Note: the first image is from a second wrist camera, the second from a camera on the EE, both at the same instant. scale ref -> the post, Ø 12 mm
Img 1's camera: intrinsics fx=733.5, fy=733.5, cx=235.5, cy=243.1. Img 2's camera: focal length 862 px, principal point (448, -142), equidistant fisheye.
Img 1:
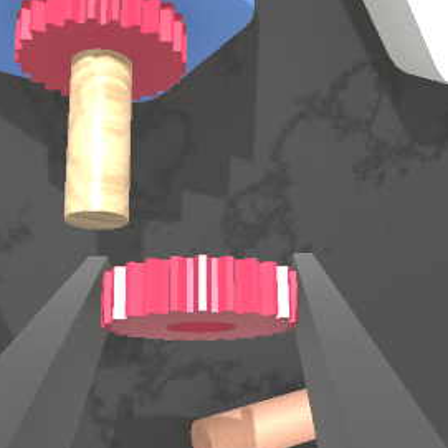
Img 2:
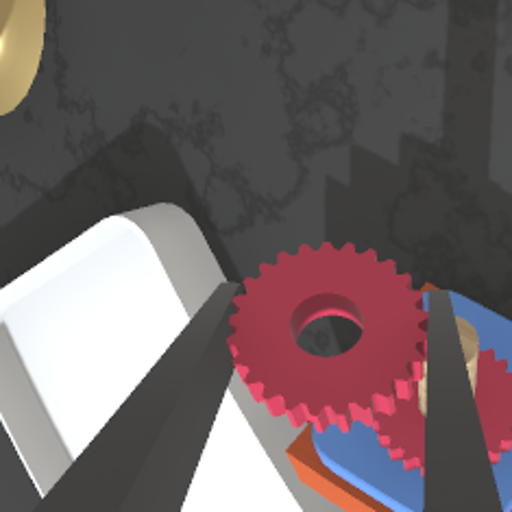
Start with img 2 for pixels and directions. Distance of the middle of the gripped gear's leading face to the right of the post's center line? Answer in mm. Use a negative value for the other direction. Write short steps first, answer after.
Leading end at (331, 345), post at (446, 341)
Gap along the axis ≈ 13.3 mm
Pushed straight on, it lands at (339, 374)
Its miss has a component of 110.9 px left
Scale that way ≈ 5.35 px/mm
Offset = 110.9 / 5.35 = 20.7 mm
Answer: -20.7

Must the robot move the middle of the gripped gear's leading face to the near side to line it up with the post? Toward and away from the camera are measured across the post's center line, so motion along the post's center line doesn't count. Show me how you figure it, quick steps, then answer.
Img 2: leading end at (331, 345), post at (446, 341)
Img 1: leading end at (200, 279), post at (96, 220)
Let g be the gap along the axis, d the offset away from img 2's camera, and s the offset to the right in img 2
s ≈ -20.7 mm
In img 2 it looks -1.2 mm out along the axis: 0.43 g + 0.9 d + 0.13 s = -1.2
In img 1 it looks 9.6 mm out along the axis: 0.96 g + 0.28 d + 0.09 s = 9.6
Solving: g = 13.3 mm, d = -4.7 mm
Answer: no
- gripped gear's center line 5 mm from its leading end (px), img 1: (201, 307)
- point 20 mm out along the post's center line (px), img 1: (92, 325)
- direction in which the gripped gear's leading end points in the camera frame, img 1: [-0.02, -0.96, 0.26]
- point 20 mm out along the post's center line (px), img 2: (447, 293)
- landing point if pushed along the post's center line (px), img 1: (200, 206)
